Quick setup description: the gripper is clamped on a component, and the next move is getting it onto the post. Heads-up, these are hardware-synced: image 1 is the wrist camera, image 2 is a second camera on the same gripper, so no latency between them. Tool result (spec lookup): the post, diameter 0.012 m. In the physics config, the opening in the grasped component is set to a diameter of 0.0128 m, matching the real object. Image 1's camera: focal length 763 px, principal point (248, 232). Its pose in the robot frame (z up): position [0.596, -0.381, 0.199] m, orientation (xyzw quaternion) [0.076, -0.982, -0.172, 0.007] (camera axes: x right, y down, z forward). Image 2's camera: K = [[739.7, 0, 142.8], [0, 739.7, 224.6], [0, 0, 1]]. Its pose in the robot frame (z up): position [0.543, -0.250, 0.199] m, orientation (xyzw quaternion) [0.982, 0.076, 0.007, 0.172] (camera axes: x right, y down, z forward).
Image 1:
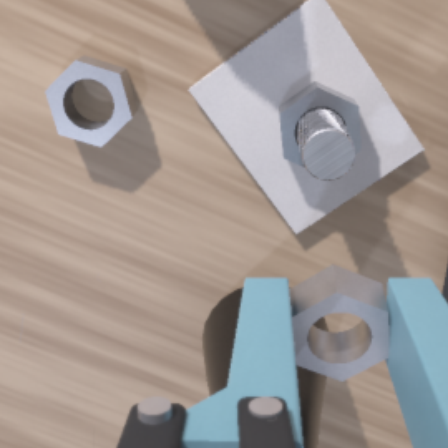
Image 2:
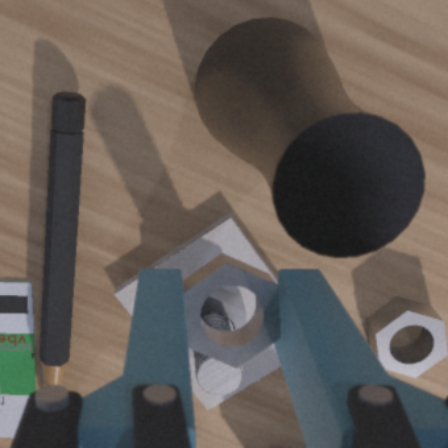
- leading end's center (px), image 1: (335, 308)
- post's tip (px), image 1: (328, 155)
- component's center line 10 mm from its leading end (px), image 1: (339, 338)
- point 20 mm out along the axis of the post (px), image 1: (337, 180)
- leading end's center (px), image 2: (226, 302)
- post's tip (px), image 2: (219, 376)
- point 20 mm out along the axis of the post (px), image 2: (227, 423)
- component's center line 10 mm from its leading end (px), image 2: (231, 316)
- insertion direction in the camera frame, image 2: [0.01, -0.34, 0.94]
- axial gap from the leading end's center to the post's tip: 16.8 mm
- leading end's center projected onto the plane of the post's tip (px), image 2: (219, 271)
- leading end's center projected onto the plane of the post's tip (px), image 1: (328, 276)
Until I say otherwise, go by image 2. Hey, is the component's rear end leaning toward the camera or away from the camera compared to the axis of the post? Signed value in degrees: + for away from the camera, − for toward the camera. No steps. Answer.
-10
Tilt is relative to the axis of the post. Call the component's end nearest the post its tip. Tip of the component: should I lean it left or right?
Right.
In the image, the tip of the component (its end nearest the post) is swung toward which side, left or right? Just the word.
left
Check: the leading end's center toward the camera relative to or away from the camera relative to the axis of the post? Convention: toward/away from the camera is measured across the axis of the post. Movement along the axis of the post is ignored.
toward
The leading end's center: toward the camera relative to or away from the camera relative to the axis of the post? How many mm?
28.0 mm toward
